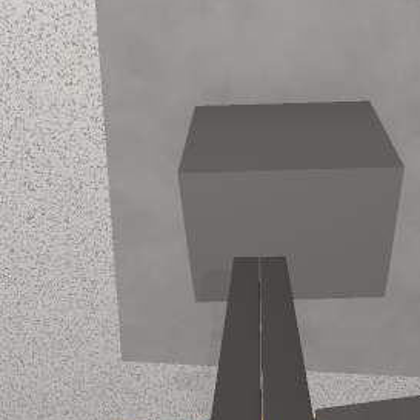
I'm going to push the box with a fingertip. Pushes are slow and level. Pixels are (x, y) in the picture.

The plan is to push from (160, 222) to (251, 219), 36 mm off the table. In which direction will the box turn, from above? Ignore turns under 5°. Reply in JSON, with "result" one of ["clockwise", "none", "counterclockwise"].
{"result": "counterclockwise"}
